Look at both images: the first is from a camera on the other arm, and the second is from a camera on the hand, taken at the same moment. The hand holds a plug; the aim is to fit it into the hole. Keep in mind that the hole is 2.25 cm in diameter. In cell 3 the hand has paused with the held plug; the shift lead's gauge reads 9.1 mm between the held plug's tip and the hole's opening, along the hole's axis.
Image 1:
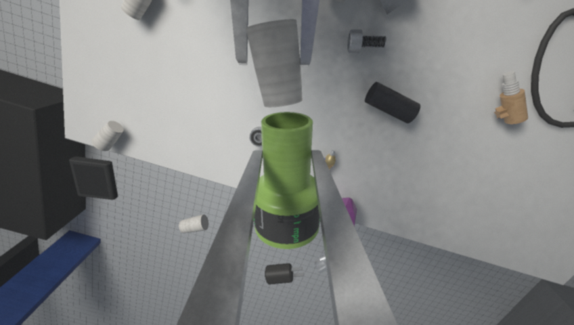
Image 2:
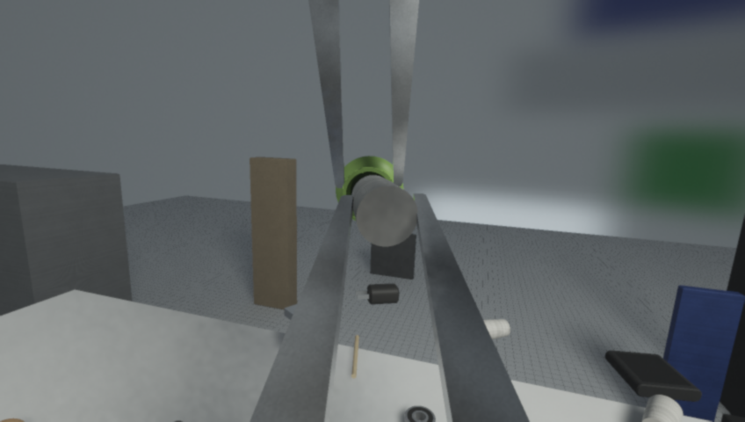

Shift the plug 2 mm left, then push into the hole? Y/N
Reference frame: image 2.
No. Tilt the plug's rear end 9° left and 9° up in the image, pivoting on its leading end. Then make that move, and slide it straight in.
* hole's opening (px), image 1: (287, 120)
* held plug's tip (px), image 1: (283, 103)
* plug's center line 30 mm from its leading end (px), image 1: (273, 38)
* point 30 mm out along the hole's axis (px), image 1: (287, 59)
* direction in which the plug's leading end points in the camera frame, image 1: [0.15, 0.92, 0.35]
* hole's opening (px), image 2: (368, 194)
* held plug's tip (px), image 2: (372, 195)
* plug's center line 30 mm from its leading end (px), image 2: (384, 212)
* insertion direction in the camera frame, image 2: [0.00, -0.11, 0.99]
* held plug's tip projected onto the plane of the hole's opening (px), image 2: (372, 194)
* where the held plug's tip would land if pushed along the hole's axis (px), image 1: (283, 120)
